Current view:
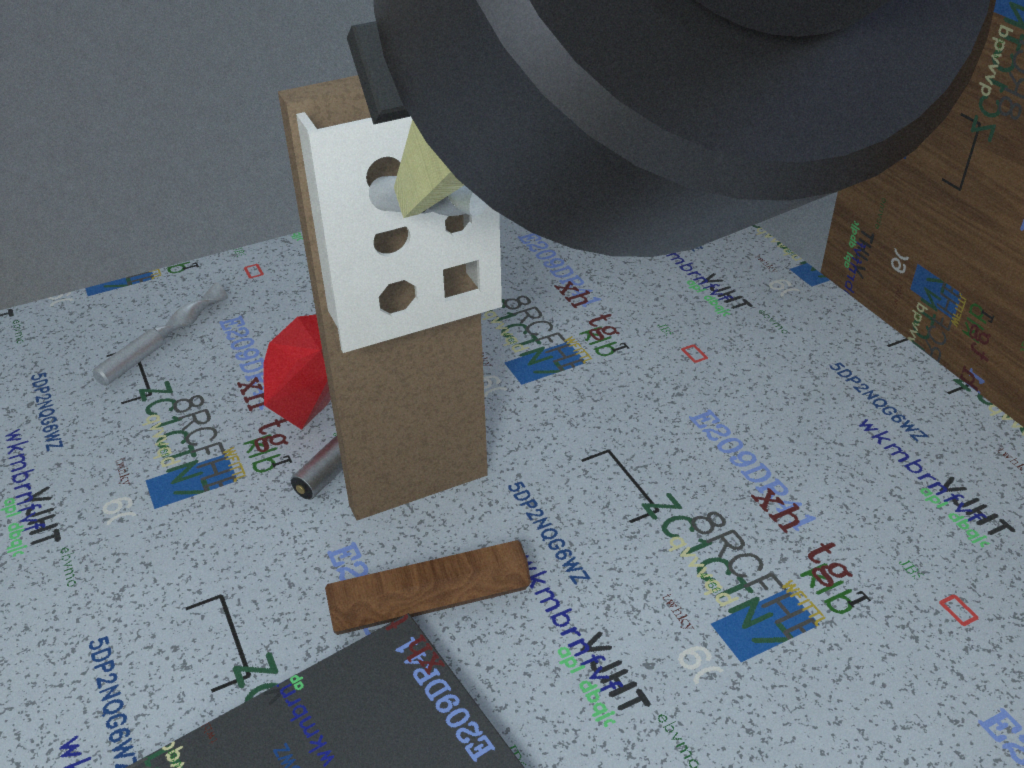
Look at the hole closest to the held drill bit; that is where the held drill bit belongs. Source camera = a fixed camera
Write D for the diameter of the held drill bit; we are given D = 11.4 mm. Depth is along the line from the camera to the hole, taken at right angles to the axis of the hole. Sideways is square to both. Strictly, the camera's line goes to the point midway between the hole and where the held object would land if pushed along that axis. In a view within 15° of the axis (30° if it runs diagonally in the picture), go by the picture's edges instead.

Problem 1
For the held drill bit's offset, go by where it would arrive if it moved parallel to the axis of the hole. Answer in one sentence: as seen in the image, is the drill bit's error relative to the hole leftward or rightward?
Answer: Its error is leftward.
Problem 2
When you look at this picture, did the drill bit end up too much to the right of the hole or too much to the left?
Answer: left
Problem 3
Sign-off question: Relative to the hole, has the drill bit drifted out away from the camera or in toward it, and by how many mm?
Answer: Out away from the camera, 2 mm
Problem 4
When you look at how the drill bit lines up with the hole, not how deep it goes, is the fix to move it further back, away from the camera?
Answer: No
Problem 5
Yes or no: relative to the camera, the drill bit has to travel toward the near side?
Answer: Yes
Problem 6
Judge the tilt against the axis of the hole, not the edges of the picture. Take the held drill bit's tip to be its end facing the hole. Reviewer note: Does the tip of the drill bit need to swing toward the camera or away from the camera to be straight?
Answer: The tip needs to swing 24° toward the camera.
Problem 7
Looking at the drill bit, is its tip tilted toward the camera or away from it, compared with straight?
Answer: away
